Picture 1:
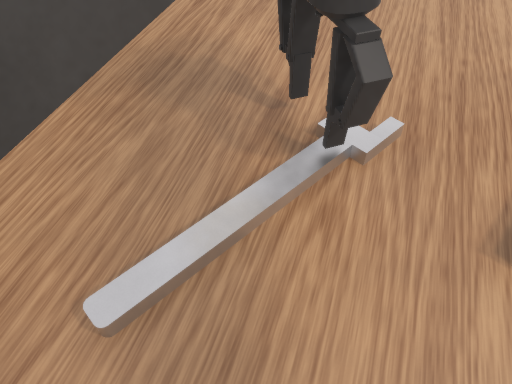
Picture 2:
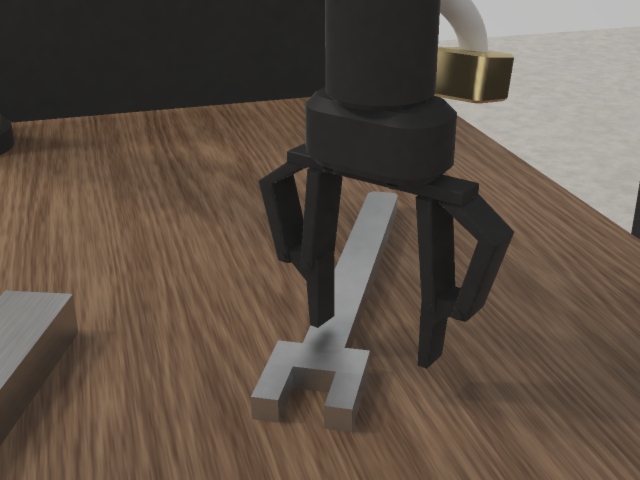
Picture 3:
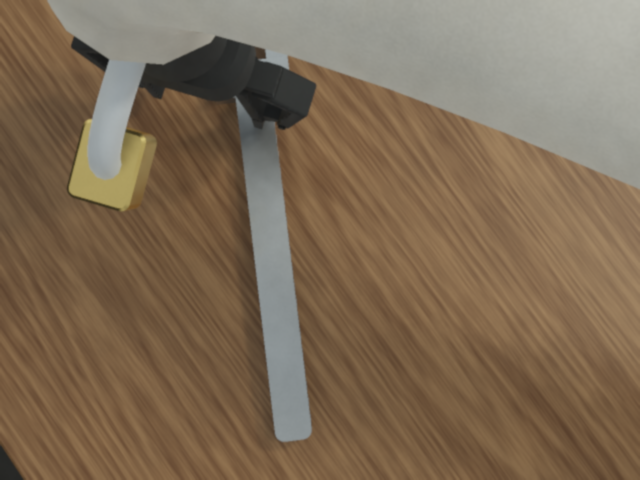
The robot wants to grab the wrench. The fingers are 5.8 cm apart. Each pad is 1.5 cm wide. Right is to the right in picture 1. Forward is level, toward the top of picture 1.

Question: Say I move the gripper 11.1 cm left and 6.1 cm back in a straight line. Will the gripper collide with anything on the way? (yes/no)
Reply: no
